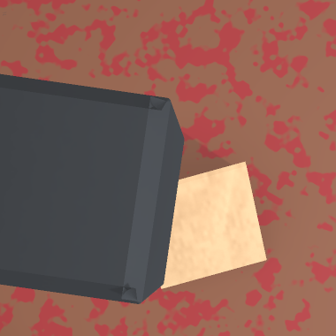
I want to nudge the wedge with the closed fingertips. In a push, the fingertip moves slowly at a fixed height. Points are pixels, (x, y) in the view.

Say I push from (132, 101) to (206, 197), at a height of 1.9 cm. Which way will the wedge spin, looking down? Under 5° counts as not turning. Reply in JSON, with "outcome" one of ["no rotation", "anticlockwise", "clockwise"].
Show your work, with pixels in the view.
In the view, it goes mostly down.
The center of mass is at (197, 216).
The push's line passes right of the center of mass.
Pushing down, right of the center of mass, turns it clockwise.
Answer: {"outcome": "clockwise"}
